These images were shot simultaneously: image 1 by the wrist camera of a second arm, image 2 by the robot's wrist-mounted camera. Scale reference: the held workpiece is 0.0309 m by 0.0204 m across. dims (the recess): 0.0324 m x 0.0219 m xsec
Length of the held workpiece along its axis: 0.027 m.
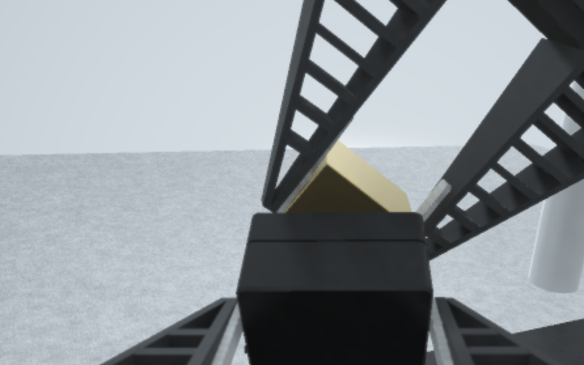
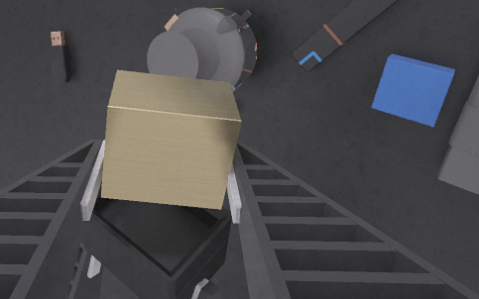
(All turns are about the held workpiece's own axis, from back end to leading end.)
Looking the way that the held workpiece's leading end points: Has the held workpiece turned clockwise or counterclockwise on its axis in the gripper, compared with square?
Counterclockwise
